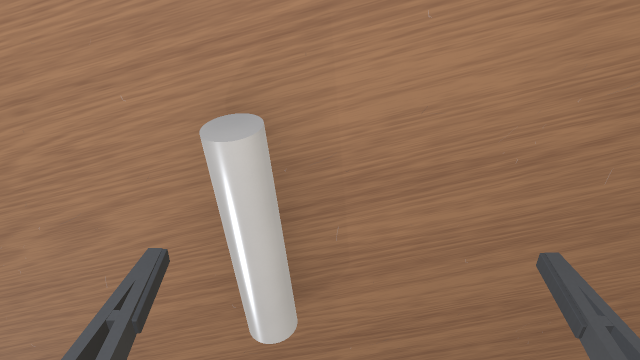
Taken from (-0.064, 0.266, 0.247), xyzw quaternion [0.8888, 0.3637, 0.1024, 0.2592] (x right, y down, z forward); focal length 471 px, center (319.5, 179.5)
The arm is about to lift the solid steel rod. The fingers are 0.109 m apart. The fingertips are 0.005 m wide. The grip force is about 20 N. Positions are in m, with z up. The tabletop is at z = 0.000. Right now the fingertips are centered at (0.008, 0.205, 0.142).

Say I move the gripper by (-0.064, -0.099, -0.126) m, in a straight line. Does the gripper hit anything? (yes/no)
yes
